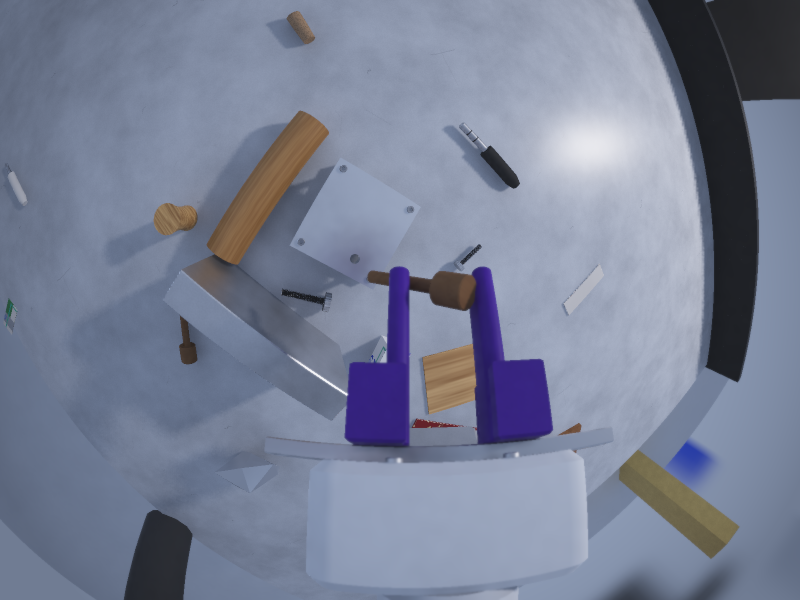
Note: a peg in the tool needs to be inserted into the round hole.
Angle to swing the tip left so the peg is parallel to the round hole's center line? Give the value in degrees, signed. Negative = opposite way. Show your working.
Tip at x=371, y=276
50 mm back along its center line: x=461, y=291
If it were straight, that would be at x=398, y=304
The difference has a component of 70.1 px right
At about 2.64 px/mm, that's 70.1 / 2.64 = 26.6 mm
Its rear end leans asin(26.6 / 50) = 32° that way, so its tip points left
Final answer: -32
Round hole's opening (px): x=354, y=258
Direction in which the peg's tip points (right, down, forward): [-0.74, -0.15, 0.66]
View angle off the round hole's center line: 11 degrees
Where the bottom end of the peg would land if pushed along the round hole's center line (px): x=354, y=259
